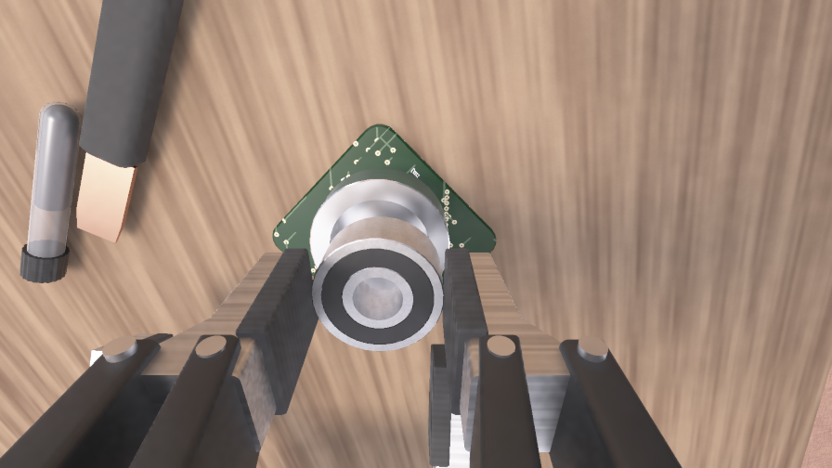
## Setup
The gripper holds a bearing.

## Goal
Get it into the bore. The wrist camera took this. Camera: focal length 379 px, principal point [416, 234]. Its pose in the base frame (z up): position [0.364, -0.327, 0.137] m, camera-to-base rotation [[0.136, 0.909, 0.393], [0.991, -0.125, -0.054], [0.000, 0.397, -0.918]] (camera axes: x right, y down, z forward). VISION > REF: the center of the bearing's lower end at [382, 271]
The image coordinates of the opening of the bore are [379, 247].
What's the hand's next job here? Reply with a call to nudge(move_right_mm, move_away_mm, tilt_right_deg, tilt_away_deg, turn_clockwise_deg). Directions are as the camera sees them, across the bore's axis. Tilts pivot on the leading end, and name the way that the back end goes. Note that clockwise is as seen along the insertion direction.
nudge(-2.2, 3.4, 0, 0, 0)

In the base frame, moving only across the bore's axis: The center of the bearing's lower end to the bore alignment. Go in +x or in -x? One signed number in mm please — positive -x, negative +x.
-2.5

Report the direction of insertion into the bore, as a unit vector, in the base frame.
[0.00, 0.00, -1.00]

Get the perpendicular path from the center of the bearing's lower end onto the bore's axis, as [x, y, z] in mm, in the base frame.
[2.5, -3.2, 0.0]
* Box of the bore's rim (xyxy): [329, 200, 429, 290]
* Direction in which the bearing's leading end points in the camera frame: [0.00, -0.40, 0.92]
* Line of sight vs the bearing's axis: 29.6°
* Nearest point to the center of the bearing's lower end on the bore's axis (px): [373, 279]
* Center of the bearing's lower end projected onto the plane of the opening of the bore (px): [387, 240]
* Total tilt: 0.2°
